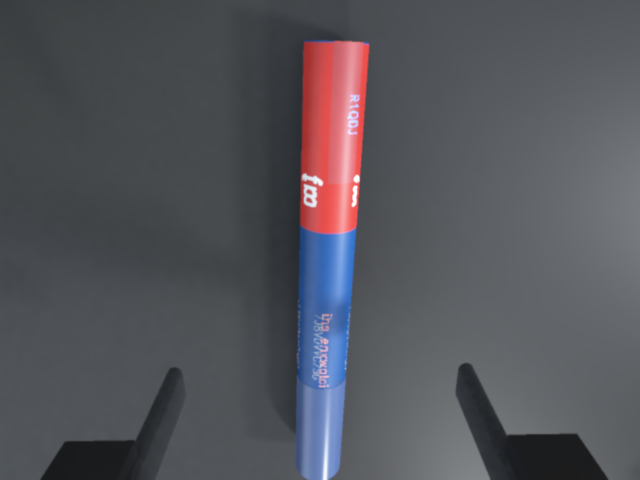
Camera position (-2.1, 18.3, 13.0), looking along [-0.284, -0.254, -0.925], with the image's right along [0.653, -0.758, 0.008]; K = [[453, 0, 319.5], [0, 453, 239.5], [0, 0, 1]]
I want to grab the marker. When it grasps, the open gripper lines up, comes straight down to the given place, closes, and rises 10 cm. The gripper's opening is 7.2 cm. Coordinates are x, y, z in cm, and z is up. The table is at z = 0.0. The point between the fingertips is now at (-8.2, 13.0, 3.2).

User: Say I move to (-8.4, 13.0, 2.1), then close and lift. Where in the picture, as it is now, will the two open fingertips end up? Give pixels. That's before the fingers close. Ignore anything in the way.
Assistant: (191, 360) and (439, 357)

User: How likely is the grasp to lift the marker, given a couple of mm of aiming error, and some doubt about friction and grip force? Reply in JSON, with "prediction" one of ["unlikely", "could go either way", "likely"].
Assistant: {"prediction": "unlikely"}

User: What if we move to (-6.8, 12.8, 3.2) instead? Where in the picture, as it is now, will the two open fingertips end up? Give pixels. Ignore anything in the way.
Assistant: (219, 354) and (497, 350)
